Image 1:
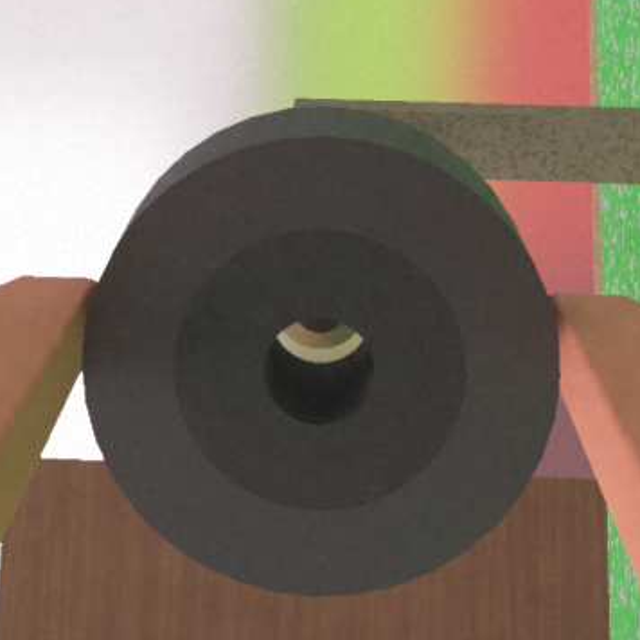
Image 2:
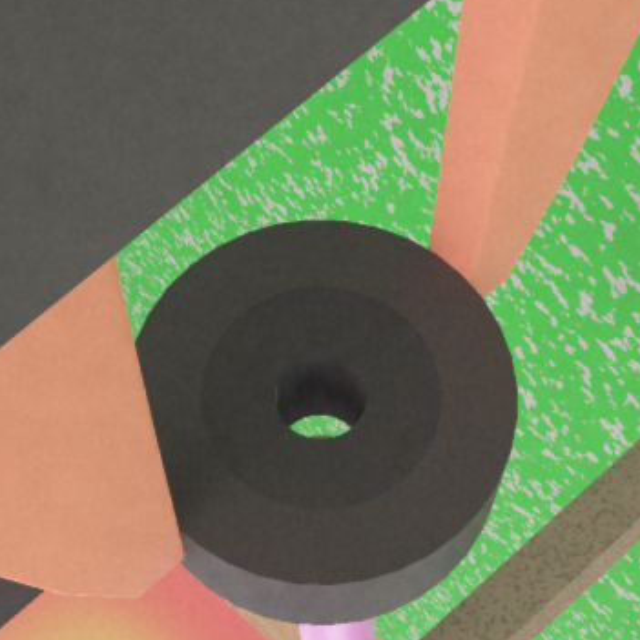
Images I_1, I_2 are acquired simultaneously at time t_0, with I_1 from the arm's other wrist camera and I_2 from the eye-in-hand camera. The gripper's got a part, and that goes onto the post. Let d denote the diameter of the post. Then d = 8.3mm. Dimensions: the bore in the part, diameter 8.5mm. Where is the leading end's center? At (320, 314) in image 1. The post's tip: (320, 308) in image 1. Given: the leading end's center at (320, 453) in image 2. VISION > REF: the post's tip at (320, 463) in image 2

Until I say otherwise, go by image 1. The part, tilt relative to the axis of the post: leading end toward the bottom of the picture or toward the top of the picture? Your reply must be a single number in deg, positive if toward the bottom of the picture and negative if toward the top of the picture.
-4
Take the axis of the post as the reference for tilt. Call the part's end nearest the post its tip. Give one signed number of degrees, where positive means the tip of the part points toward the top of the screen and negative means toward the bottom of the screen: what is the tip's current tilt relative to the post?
4
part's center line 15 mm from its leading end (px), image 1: (319, 371)
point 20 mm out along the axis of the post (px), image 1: (318, 366)
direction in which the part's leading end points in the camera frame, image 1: [0.05, -0.16, 0.99]
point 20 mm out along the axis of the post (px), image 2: (311, 378)
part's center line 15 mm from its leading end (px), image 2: (320, 396)
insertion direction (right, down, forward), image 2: [0.05, 0.33, 0.94]
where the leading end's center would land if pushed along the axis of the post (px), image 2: (321, 463)
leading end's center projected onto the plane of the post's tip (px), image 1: (320, 308)
